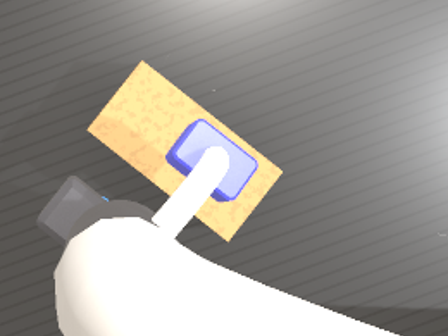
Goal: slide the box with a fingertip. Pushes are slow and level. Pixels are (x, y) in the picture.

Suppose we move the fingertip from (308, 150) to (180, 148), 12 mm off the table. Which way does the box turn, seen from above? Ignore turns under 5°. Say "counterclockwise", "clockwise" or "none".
clockwise
